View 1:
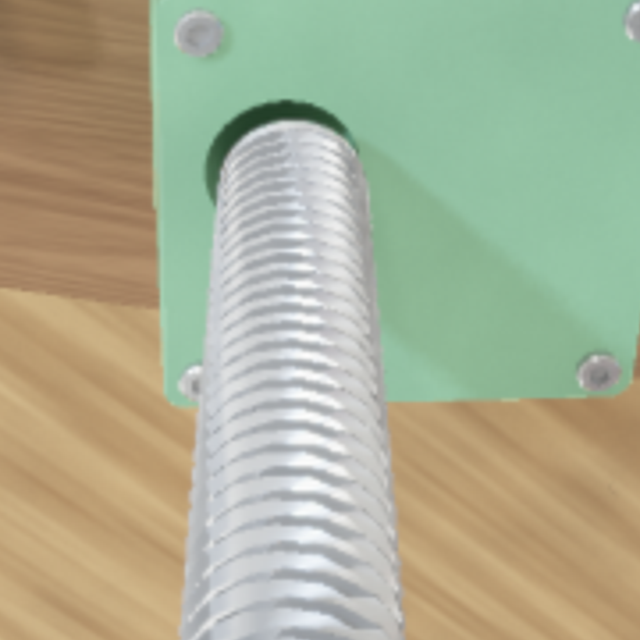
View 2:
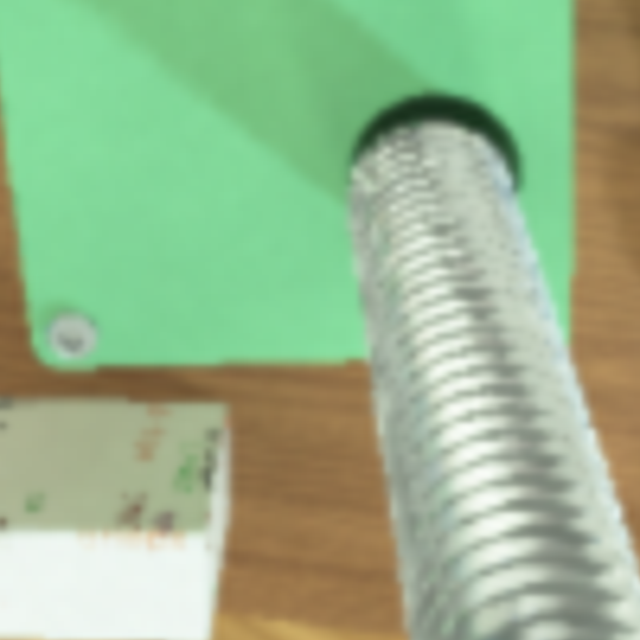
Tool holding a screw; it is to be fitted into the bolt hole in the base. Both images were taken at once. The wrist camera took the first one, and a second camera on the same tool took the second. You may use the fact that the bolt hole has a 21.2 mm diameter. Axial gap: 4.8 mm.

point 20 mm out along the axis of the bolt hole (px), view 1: [296, 245]
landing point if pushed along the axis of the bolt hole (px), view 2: [427, 177]
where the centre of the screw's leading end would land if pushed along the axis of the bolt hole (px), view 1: [289, 167]
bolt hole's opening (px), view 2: [435, 173]
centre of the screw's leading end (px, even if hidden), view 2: [428, 194]
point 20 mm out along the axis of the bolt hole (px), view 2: [437, 249]
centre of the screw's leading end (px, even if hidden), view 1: [292, 183]
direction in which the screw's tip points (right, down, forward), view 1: [0.09, -0.49, 0.86]
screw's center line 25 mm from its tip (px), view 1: [292, 280]
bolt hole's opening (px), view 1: [282, 170]

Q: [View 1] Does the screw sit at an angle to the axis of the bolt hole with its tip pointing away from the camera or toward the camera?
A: away

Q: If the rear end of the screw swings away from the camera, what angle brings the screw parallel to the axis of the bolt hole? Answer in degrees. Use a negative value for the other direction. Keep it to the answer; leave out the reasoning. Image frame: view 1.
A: 2

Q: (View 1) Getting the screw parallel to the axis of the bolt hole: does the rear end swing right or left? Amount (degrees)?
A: right, 5°

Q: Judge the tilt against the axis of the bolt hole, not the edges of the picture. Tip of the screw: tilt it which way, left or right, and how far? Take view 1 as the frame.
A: 5° to the left
